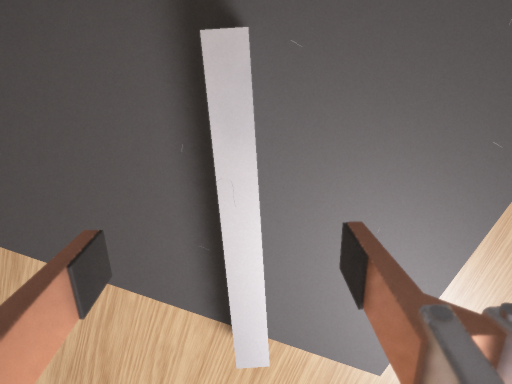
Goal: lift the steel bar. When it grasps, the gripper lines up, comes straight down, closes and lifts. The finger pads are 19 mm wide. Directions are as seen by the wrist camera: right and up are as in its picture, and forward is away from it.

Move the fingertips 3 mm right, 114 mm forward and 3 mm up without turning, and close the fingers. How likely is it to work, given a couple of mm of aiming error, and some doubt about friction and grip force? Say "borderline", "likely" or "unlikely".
likely
